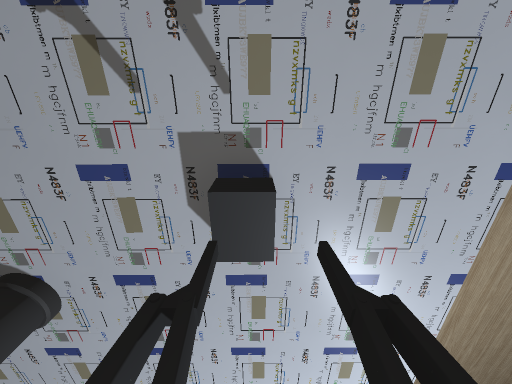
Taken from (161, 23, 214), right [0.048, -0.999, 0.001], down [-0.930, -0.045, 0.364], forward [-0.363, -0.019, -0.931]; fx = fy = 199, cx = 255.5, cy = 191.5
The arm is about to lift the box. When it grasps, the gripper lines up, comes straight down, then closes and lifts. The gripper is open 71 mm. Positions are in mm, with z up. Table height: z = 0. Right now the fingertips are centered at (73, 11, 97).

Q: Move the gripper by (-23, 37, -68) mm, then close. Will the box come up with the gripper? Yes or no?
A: No

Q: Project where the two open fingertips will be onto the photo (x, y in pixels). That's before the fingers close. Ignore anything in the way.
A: (194, 224) and (261, 224)

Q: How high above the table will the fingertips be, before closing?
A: 29 mm
